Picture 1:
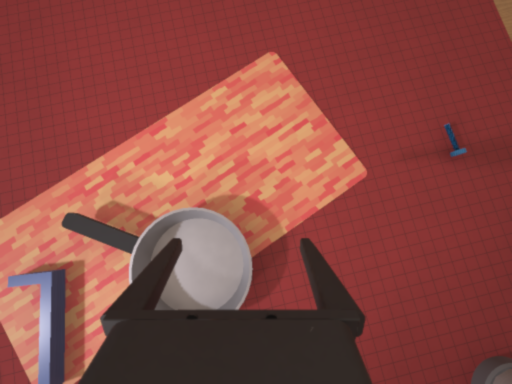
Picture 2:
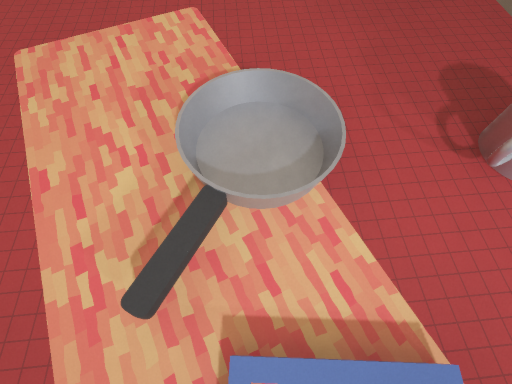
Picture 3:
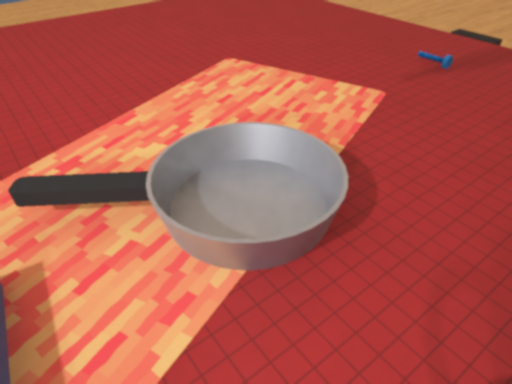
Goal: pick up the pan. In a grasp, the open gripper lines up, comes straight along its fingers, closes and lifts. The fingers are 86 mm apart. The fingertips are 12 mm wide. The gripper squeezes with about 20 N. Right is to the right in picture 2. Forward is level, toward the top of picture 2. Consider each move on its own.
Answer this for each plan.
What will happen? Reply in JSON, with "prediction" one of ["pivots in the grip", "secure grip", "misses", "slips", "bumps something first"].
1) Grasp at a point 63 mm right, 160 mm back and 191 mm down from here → {"prediction": "bumps something first"}
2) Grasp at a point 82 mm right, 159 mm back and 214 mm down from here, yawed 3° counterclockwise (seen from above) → {"prediction": "bumps something first"}
